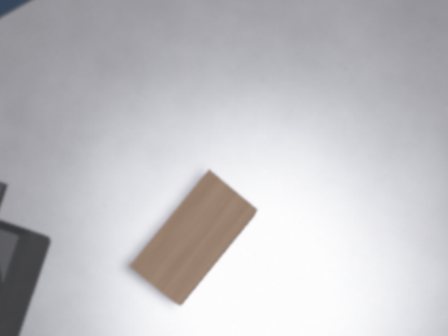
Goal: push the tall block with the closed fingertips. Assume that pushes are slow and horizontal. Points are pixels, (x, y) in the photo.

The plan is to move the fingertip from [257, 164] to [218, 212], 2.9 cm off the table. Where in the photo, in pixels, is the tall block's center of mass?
[195, 240]

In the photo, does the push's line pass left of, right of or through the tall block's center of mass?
Through it

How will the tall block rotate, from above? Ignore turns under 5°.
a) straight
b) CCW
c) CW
a
